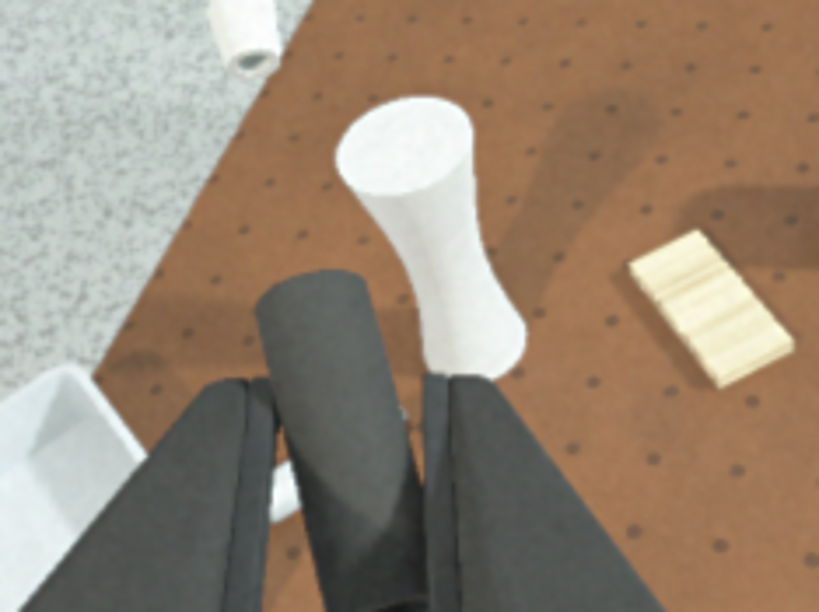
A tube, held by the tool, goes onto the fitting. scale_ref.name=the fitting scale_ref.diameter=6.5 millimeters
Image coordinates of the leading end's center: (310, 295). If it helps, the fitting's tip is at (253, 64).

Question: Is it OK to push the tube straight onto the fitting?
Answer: Yes. It's lined up and straight, so push it straight on.
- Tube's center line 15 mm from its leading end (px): (351, 458)
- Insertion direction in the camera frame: [-0.27, -0.86, 0.43]
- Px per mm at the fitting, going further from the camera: 6.1
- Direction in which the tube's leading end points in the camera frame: [-0.28, -0.86, 0.42]
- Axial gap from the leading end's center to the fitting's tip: 24.4 mm
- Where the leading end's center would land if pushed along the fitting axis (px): (253, 64)
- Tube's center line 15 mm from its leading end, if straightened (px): (350, 458)
